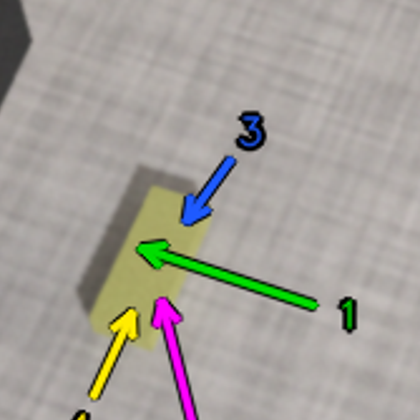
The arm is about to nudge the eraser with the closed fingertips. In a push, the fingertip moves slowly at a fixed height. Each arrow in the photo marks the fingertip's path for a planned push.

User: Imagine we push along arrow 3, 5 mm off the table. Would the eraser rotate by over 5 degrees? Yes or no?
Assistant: No
